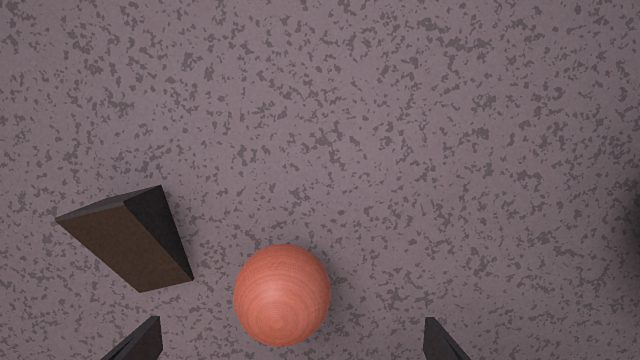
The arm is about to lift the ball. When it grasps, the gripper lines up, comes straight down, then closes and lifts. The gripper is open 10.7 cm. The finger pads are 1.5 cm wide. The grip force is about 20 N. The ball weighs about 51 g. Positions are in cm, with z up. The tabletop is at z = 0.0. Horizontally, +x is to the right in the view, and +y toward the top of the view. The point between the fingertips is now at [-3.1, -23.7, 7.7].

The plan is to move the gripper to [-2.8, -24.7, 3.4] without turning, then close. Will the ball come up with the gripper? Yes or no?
Yes

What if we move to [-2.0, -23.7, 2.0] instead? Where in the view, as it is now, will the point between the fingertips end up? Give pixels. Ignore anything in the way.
[318, 267]

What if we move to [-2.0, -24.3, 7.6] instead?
[318, 344]

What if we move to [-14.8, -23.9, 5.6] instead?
[49, 306]
